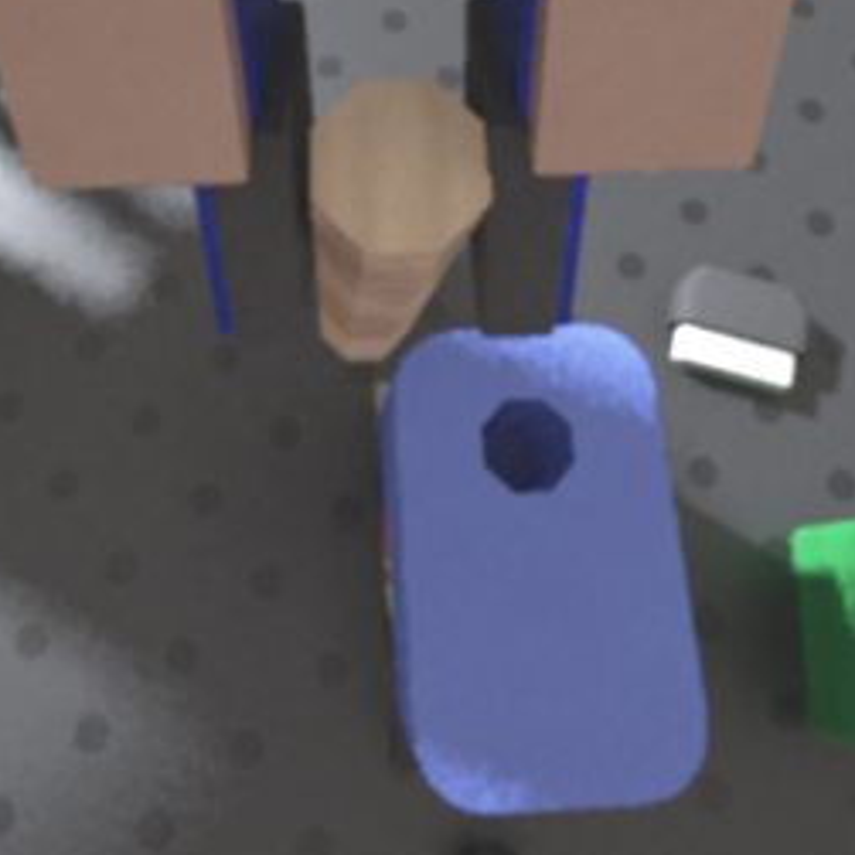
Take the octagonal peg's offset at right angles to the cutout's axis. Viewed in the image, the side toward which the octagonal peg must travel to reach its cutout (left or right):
Right

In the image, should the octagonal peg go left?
No

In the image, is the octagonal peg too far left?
Yes

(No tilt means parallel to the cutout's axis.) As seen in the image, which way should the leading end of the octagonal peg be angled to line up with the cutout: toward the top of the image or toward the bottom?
bottom

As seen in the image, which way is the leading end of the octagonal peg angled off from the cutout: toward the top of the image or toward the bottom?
top

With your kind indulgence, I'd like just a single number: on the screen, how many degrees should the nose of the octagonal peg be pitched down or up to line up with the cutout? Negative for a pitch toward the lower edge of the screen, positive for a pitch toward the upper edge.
-7.5°

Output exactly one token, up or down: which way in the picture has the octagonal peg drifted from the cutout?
up

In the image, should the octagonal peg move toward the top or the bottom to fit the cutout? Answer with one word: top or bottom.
bottom
